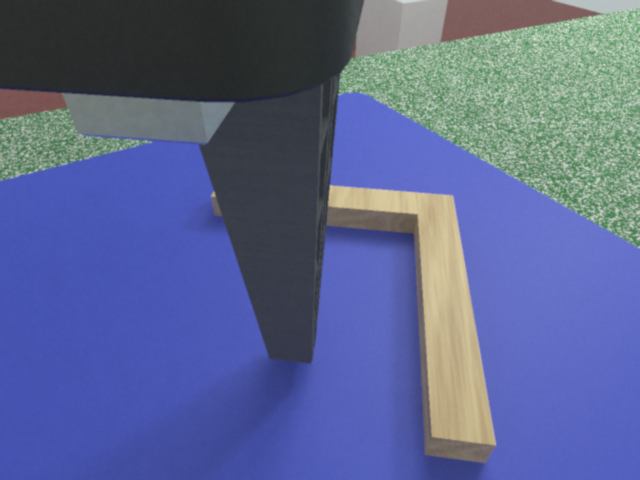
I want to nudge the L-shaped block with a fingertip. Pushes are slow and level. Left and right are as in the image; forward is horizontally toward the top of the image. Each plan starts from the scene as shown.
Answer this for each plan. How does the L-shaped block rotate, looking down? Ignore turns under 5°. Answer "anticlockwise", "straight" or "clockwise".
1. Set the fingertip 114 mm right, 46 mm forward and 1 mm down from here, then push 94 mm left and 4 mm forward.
straight
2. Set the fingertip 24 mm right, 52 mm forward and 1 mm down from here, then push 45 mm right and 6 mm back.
straight
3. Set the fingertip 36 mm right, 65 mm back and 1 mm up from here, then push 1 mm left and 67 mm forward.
straight
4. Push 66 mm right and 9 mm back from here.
anticlockwise
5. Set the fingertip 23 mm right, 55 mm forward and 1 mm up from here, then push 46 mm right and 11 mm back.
straight
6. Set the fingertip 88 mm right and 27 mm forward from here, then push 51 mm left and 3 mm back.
clockwise
